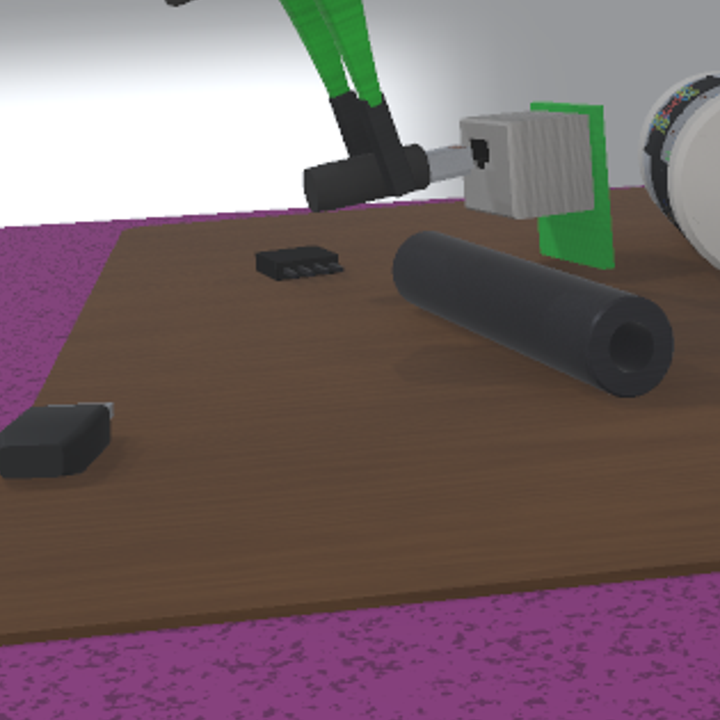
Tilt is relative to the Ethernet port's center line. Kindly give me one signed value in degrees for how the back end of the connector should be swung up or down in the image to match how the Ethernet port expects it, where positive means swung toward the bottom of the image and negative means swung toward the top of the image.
-6°

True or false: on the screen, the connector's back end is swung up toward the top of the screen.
False

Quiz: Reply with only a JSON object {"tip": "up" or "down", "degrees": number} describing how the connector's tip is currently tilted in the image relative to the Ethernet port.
{"tip": "up", "degrees": 6}

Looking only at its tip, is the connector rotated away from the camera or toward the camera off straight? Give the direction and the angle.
Toward the camera, 4°

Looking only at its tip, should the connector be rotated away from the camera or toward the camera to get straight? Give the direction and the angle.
Away from the camera, 4°

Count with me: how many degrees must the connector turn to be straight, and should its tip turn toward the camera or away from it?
4 degrees, away from the camera.

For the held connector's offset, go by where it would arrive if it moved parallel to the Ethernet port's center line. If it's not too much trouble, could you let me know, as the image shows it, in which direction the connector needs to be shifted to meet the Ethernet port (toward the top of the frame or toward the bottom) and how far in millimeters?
Toward the top of the frame, 1.2 mm

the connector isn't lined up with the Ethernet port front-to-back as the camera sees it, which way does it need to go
back, away from the camera

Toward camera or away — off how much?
4.0 mm toward the camera.

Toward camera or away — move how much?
4.0 mm away from the camera.
